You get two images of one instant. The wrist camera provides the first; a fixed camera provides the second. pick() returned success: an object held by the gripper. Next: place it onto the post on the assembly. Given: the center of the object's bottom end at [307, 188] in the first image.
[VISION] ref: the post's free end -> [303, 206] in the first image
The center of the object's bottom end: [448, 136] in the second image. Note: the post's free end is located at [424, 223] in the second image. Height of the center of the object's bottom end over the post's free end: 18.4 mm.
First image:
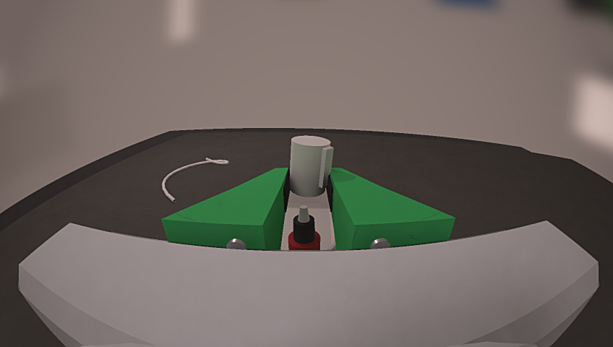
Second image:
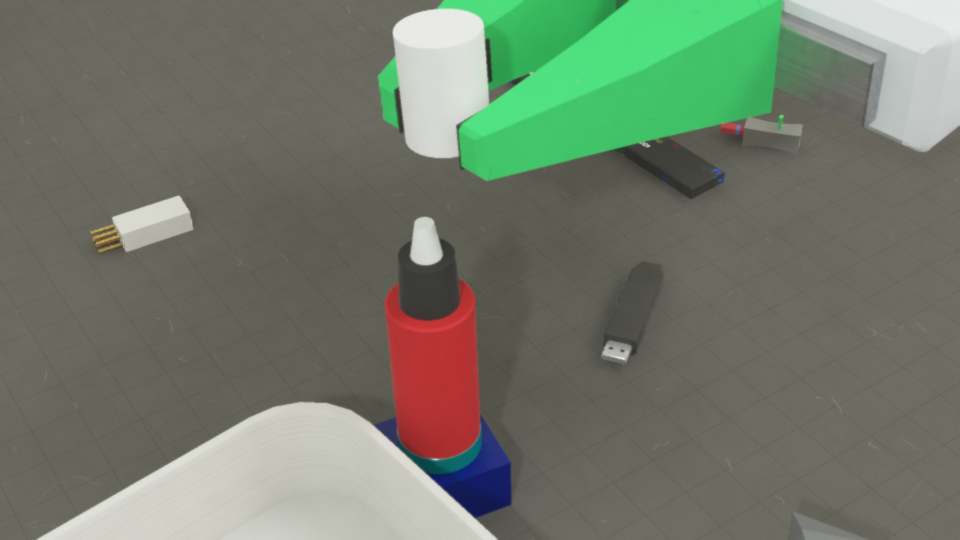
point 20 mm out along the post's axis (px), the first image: [303, 178]
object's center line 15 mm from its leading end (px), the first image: [309, 163]
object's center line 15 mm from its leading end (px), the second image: [443, 80]
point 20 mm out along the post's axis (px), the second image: [419, 154]
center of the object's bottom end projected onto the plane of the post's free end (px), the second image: [451, 198]
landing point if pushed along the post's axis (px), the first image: [307, 216]
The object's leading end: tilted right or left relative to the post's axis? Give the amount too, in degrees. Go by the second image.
2 deg right
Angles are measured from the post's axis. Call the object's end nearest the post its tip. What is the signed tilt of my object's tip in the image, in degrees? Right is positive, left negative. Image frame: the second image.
2°
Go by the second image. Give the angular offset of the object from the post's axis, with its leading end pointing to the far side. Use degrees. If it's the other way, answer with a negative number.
-4
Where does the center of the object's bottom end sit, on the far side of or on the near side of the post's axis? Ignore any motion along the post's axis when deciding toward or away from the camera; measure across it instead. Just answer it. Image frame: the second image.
far side
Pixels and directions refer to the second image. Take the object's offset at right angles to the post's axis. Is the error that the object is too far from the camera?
Yes
